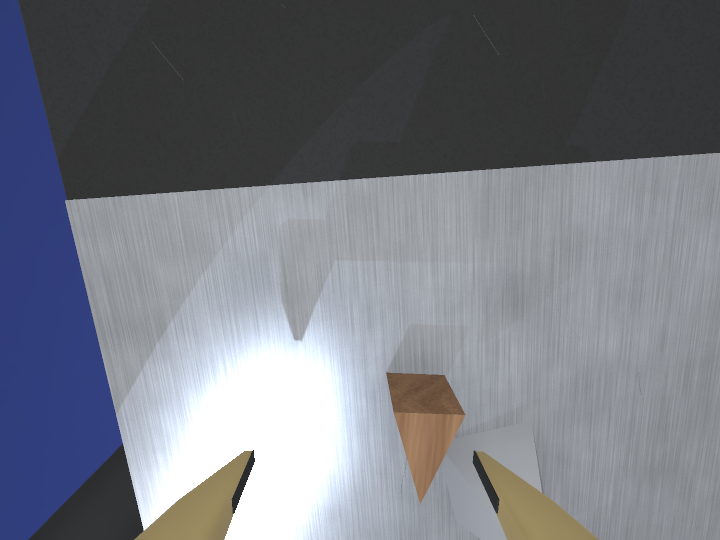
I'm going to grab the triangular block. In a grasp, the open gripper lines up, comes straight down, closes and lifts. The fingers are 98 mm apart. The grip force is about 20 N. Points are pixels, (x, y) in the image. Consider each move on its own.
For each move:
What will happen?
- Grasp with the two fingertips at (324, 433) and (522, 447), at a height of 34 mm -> It's held firmly, and lifts cleanly.
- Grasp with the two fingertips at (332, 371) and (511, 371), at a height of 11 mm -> It slips out as the fingers close.
